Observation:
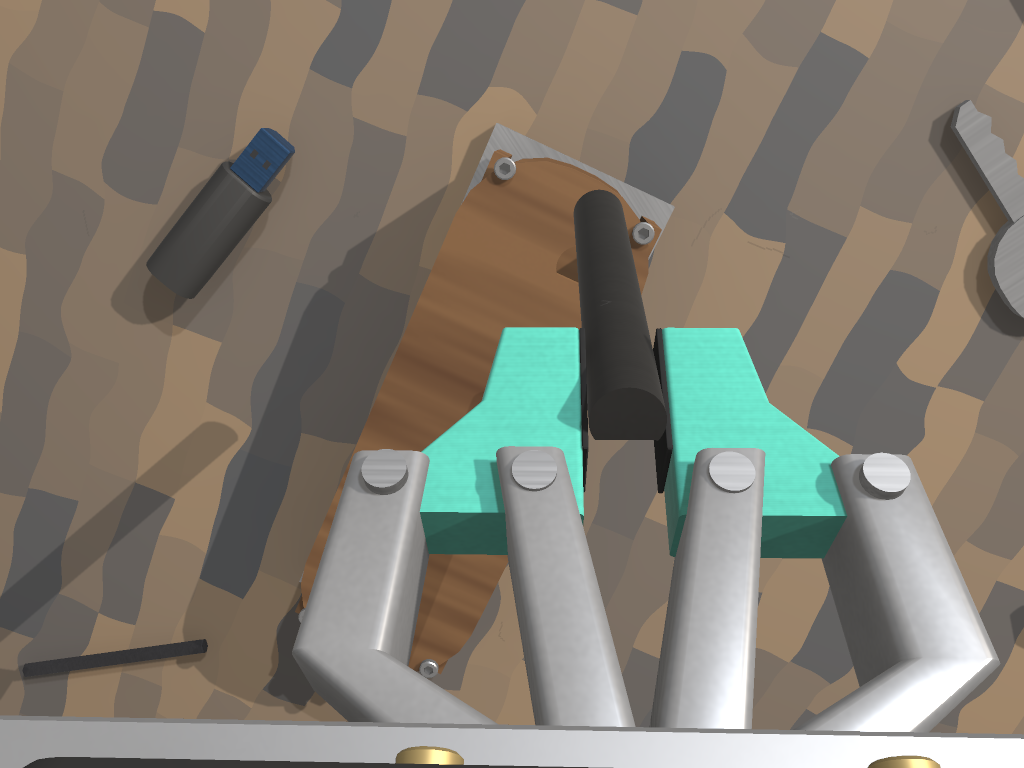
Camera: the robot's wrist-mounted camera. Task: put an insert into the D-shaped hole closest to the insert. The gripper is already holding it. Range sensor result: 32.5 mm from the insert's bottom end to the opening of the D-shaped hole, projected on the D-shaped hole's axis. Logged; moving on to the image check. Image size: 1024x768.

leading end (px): (598, 213)
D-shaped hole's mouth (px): (579, 268)
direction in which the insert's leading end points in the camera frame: [0.03, -0.50, 0.86]
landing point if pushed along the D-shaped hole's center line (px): (592, 198)
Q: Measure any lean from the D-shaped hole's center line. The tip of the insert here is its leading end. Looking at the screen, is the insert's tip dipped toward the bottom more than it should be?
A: No
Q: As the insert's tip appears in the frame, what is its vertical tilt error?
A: Tip tilted up
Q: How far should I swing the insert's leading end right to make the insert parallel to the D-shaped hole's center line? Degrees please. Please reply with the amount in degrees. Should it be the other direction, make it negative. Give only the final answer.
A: +1
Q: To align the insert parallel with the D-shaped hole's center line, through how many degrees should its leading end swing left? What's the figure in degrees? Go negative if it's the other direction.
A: -1
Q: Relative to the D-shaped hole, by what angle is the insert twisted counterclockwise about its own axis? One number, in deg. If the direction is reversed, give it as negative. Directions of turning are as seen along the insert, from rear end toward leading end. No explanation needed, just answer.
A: +24
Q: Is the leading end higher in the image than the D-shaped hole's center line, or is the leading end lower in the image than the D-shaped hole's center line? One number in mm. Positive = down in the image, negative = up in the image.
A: -14.1
